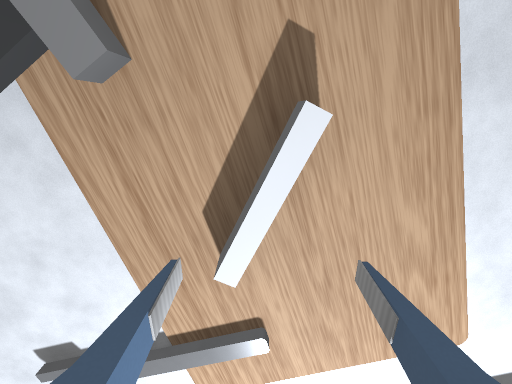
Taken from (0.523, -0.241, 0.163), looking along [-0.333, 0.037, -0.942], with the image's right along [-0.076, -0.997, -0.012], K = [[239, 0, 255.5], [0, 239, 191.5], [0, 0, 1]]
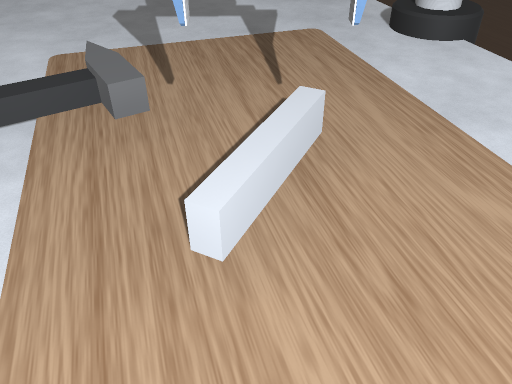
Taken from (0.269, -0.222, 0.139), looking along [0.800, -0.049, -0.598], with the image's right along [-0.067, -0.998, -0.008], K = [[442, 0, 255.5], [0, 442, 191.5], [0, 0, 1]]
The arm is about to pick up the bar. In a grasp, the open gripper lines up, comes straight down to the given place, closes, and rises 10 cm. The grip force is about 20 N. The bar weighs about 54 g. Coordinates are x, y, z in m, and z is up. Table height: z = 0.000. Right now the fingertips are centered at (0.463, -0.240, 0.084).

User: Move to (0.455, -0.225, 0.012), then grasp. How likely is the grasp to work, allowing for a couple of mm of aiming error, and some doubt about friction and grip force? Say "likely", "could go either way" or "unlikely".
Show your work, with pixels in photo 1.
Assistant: Open fingertips: (194, 212) and (294, 213)
Their height above the table: 0.012 m
Way in: clear.
The fingers overlap it by 0.016 m from their tips.
Width at the pads: 0.023 m
Once gripped, the pads press on it head-on.
Weight: about 54 g
Center of mass: (265, 199), 0.013 m horizontally from the middle of where it's gripped
The pads can hold that.
Answer: likely
